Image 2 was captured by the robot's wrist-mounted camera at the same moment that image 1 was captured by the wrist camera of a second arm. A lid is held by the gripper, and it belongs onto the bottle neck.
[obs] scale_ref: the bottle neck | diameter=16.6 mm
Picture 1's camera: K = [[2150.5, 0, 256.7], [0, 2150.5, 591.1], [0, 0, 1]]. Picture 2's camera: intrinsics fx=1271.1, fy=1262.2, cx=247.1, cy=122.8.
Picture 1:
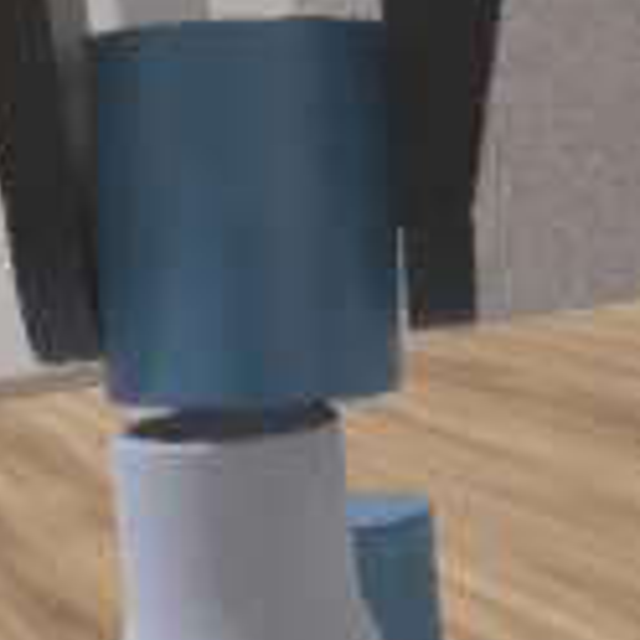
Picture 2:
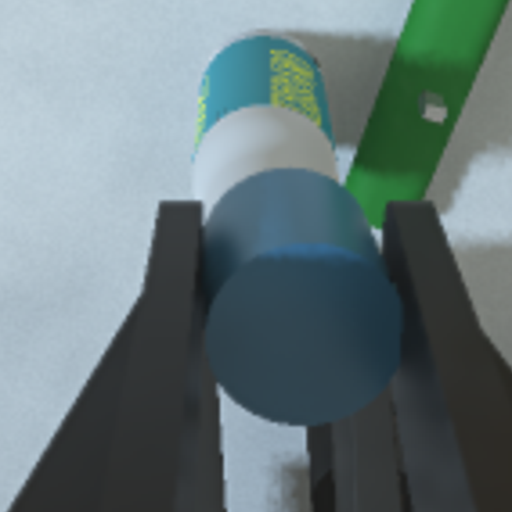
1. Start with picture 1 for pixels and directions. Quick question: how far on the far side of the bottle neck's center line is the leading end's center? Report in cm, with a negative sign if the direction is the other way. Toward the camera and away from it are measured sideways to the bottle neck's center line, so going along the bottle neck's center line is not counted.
0.07

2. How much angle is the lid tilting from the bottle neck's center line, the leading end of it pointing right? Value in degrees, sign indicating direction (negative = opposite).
-3

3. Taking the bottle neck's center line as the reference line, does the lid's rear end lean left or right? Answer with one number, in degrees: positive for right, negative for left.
3

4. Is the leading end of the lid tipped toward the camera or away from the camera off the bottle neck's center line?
toward

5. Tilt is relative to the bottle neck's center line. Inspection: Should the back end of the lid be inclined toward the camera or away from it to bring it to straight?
The back end should be inclined 5° toward the camera.

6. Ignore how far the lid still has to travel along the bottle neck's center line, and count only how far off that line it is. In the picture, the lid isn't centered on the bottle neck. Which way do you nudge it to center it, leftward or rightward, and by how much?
Leftward, 2.3 mm

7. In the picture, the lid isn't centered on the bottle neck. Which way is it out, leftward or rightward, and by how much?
Rightward, 2.3 mm
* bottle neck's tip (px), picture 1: (223, 422)
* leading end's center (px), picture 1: (253, 395)
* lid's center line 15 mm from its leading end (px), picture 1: (243, 179)
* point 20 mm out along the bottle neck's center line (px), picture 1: (191, 134)
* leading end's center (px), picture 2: (286, 247)
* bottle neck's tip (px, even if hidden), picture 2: (267, 247)
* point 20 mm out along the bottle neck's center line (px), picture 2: (270, 331)
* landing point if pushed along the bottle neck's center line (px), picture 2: (285, 241)
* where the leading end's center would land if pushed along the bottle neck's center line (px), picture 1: (256, 416)

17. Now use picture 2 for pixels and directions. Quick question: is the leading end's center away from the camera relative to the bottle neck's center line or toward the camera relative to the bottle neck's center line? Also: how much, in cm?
0.07 cm toward
